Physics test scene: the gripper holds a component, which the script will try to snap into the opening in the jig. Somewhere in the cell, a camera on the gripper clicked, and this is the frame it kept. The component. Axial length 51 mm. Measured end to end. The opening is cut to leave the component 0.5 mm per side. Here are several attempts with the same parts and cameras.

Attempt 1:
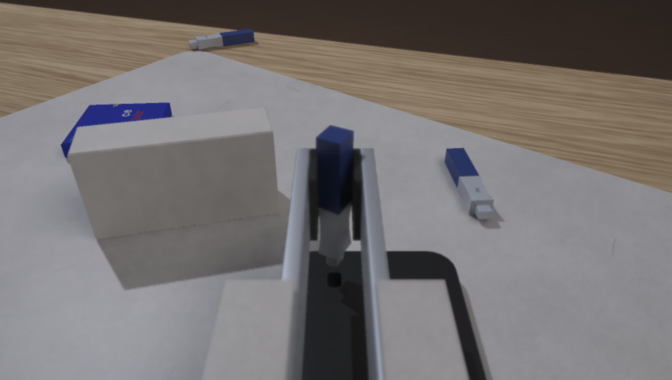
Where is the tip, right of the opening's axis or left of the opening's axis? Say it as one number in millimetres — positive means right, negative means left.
0.2

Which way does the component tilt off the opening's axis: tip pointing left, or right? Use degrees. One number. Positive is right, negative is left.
0

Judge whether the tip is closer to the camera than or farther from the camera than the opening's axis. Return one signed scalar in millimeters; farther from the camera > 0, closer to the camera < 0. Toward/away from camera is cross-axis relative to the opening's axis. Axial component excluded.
1.6

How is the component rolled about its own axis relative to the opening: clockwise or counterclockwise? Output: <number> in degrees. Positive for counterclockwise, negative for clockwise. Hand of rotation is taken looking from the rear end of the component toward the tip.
-28

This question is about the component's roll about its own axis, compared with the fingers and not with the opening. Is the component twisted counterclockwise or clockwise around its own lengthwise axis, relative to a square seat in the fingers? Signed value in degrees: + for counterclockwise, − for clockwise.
-28
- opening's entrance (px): (334, 279)
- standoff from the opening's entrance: 7.8 mm

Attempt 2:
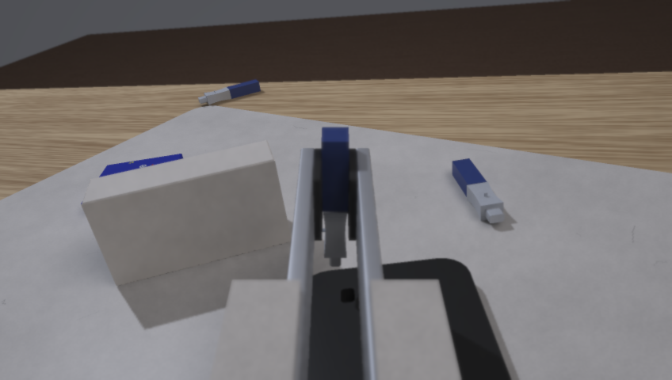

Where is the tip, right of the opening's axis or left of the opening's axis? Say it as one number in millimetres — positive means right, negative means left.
-2.4

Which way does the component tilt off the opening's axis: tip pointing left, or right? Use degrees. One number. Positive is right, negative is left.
-7

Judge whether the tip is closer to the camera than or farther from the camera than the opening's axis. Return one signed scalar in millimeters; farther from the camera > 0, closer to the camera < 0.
4.6

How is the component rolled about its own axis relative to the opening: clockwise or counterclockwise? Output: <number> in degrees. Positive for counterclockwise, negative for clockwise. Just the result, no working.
-1

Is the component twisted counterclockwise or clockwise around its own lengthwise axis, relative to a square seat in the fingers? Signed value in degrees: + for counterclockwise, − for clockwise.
0
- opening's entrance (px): (347, 295)
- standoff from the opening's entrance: 12.7 mm
